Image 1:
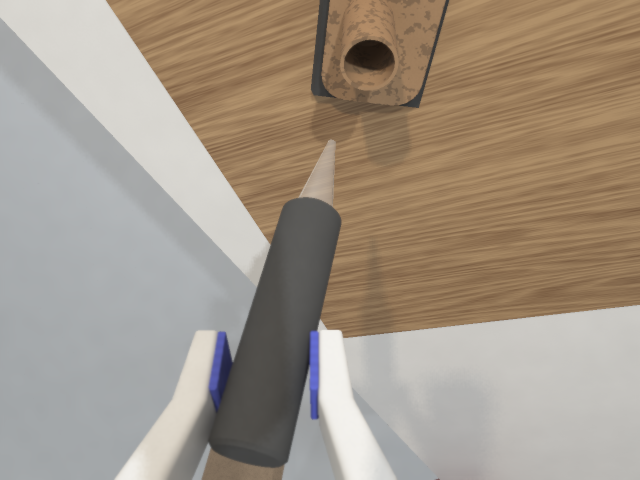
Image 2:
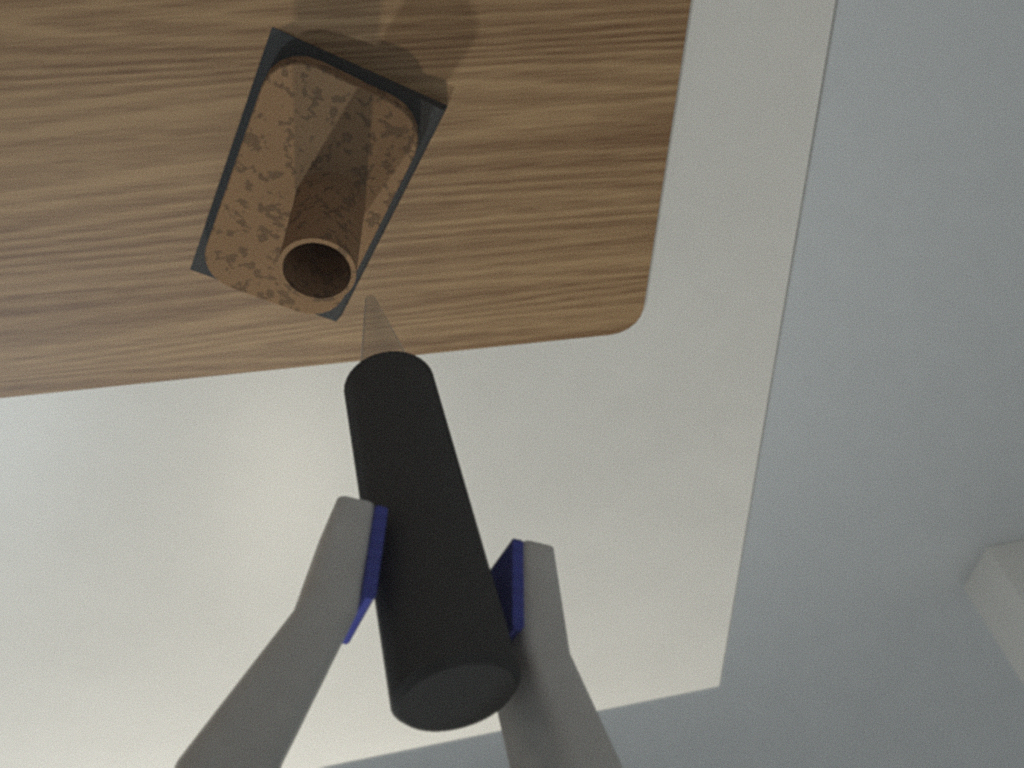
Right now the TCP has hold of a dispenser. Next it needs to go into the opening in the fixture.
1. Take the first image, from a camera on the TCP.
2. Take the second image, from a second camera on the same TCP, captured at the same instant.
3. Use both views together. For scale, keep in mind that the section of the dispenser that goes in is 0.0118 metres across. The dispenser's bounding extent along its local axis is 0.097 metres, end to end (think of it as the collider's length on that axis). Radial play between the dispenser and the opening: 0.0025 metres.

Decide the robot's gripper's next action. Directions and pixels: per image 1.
Swing the dispenser's back end 9° to the right and 7° toward the viewer, pivoting on its leading end. Move the dispenser 12 mm to the right and 14 mm toward the viewer. Then slide it straight in.
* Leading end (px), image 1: (331, 142)
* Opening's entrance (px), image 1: (369, 64)
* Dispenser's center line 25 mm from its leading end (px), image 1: (316, 200)
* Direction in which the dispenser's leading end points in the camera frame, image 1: [0.20, -0.79, 0.57]
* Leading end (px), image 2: (370, 299)
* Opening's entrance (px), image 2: (317, 271)
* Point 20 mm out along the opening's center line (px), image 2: (307, 320)
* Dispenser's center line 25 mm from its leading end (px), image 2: (385, 367)
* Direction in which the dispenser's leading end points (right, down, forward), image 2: [-0.25, -0.61, 0.75]
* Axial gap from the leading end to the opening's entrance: 24 mm
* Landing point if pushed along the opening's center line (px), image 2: (376, 239)
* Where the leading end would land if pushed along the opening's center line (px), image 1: (334, 101)
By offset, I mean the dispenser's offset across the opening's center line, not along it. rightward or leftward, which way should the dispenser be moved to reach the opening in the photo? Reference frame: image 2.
leftward
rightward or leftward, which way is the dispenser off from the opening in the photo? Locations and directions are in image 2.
rightward
